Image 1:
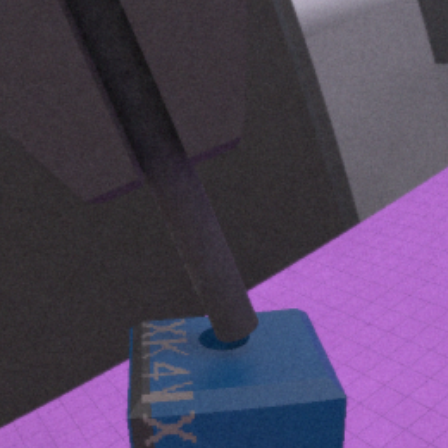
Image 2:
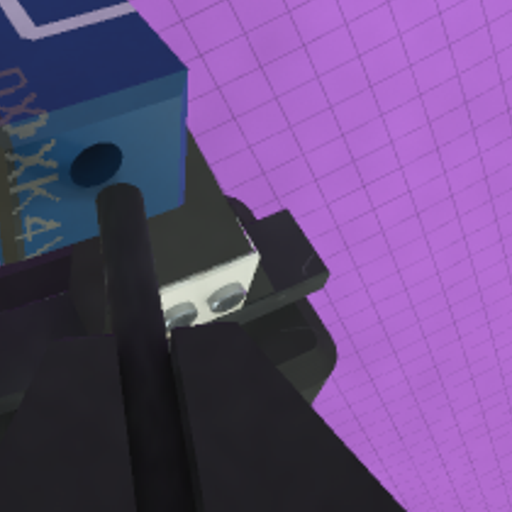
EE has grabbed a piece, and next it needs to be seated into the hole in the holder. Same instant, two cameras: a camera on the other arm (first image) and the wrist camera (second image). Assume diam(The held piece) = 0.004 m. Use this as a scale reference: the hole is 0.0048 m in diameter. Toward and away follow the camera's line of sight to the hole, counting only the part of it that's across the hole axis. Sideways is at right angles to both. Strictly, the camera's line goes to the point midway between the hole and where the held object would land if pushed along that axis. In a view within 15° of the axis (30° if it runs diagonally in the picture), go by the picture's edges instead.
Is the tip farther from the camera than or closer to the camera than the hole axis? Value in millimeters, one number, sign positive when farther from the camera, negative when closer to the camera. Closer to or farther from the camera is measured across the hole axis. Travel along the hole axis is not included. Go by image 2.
2.8

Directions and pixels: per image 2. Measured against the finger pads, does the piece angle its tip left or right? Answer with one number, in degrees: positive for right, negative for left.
0

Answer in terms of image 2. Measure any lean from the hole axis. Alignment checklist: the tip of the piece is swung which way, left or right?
right

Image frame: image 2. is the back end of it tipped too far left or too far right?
left

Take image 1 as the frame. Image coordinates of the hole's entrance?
(224, 337)

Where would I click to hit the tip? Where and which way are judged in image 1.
(237, 328)

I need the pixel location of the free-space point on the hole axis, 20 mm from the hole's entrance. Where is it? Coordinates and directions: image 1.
(213, 127)

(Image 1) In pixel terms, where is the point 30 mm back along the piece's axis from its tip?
(97, 8)

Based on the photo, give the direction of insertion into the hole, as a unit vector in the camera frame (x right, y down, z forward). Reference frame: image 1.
[0.08, 0.96, 0.28]

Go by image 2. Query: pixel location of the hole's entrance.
(96, 165)

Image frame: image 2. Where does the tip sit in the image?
(119, 199)

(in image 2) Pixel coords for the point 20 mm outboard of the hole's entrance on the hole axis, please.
(210, 335)

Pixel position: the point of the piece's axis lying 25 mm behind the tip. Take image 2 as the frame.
(156, 457)

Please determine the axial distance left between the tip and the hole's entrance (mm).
2.3 mm

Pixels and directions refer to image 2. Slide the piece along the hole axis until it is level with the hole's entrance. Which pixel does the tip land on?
(108, 183)

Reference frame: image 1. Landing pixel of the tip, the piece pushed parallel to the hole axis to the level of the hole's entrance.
(238, 350)
